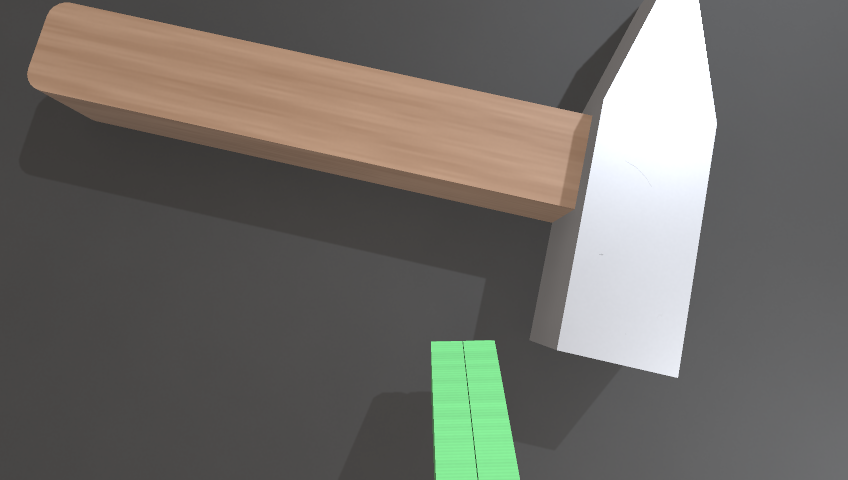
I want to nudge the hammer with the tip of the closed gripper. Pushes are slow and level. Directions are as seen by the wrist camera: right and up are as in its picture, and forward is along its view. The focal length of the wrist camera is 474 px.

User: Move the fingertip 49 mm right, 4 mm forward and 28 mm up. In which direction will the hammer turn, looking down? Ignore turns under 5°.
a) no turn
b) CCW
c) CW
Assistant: b

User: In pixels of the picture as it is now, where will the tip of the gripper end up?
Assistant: (640, 253)

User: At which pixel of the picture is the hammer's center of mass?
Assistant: (597, 187)

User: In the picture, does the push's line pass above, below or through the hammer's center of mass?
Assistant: Below it
